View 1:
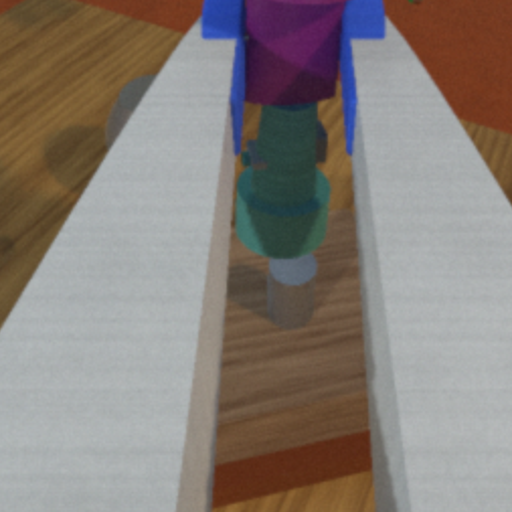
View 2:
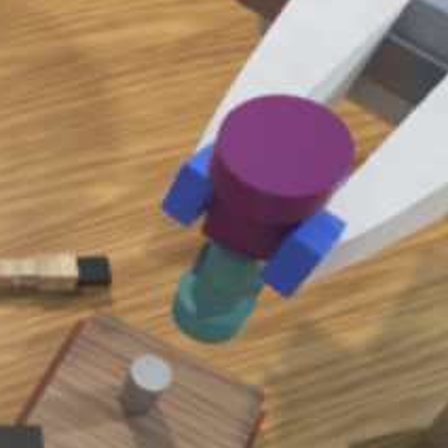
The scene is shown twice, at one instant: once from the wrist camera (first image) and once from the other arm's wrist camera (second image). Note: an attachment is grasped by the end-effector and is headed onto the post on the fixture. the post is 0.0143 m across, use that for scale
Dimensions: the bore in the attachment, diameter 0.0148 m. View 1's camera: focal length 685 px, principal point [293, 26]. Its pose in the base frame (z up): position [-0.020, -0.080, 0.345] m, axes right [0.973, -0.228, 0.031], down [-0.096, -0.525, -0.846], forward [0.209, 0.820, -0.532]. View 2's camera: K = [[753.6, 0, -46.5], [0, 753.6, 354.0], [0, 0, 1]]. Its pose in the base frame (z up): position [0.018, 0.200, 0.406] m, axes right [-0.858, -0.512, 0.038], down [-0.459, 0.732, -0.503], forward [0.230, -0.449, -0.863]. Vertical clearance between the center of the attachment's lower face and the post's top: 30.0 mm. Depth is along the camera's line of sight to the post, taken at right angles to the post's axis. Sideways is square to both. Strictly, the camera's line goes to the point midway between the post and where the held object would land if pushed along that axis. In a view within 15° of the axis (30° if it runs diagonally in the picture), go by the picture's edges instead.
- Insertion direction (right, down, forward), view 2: [-0.04, 0.50, 0.86]
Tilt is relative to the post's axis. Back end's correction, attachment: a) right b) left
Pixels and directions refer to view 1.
b
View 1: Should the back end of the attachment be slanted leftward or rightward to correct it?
It should be slanted leftward.
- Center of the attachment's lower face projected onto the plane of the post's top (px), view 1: [278, 300]
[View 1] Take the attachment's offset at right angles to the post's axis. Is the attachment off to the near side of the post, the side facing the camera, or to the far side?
near
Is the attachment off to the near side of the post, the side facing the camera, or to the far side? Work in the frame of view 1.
near
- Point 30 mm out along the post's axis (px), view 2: [176, 327]
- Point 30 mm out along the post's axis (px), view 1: [296, 192]
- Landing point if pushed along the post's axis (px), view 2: [180, 358]
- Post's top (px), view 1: [292, 264]
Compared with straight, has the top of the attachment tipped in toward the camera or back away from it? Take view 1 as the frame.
It has tipped 8 degrees back away from the camera.
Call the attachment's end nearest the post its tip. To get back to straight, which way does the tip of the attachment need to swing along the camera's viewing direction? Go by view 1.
Away from the camera
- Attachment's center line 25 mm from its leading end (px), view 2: [227, 270]
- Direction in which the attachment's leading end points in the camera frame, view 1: [-0.06, 0.91, 0.41]
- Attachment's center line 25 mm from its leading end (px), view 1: [286, 146]
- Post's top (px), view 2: [151, 372]
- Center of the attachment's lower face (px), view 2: [208, 312]
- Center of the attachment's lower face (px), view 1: [280, 227]
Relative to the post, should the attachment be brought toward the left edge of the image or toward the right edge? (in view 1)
It should be brought toward the right edge.
